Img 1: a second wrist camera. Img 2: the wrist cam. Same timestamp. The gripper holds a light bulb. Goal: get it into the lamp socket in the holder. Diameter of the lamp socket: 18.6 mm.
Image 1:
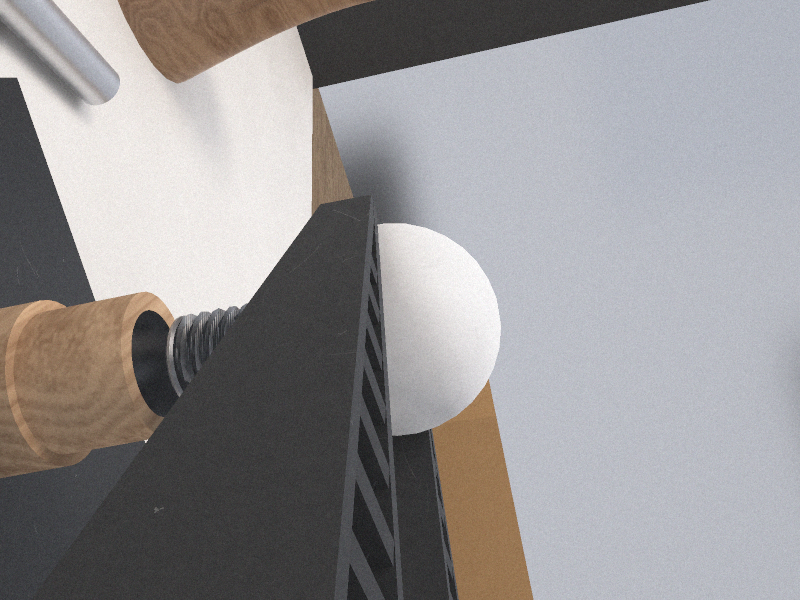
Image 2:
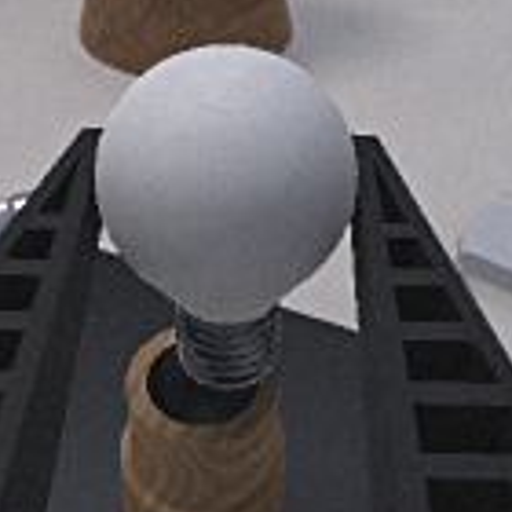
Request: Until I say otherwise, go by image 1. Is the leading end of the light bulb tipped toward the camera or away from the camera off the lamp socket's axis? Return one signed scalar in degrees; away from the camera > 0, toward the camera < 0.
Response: +4
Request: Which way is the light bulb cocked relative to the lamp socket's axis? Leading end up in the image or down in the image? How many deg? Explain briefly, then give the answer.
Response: Leading end at (187, 361)
50 mm back along its center line: (463, 317)
If it were straight, that would be at (462, 308)
The difference has a component of 9.2 px down in the image
At about 5.87 px/mm, that's 9.2 / 5.87 = 1.6 mm
Its rear end leans asin(1.6 / 50) = 2° that way, so its leading end points up in the image
So: 2° up
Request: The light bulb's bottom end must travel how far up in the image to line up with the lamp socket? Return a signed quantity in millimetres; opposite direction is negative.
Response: +0.6
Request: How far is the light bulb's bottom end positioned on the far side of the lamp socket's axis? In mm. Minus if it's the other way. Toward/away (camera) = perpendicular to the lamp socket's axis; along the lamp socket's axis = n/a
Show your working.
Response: Image 1: leading end at (187, 361), lamp socket at (158, 363)
Image 2: leading end at (227, 350), lamp socket at (203, 378)
Let g be the gap along the axis, d the offset away from image 1's camera, and s the offset downward in image 1
s ≈ 0.6 mm
In image 1 it looks 4.8 mm out along the axis: 0.91 g + 0.41 d = 4.8
In image 2 it looks 4.1 mm across the axis (right is positive): 0.69 d + 0.72 s = 4.1
Solving: g = 2.9 mm, d = 5.3 mm
So: +5.3
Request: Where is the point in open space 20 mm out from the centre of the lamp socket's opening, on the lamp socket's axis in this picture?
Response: (269, 341)
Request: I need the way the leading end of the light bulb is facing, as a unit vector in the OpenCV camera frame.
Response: [-0.97, 0.16, 0.15]
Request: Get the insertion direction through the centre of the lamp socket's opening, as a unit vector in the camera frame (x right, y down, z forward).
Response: [-0.98, 0.19, 0.09]
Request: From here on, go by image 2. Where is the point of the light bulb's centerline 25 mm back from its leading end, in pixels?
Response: (227, 243)
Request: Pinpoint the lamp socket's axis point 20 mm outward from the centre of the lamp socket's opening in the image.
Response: (203, 290)
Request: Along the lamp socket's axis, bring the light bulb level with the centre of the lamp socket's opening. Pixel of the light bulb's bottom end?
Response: (227, 362)
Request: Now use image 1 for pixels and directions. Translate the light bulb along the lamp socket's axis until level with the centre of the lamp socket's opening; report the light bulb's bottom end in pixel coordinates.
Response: (171, 364)
